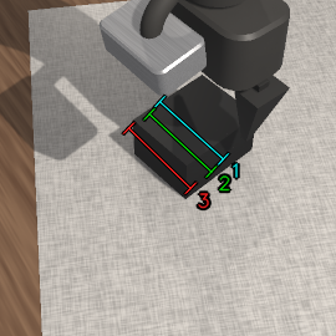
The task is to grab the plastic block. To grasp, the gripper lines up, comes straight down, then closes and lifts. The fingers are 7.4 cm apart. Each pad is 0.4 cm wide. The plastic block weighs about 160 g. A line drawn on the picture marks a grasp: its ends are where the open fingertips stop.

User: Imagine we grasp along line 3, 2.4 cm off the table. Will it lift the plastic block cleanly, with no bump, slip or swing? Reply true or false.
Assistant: true
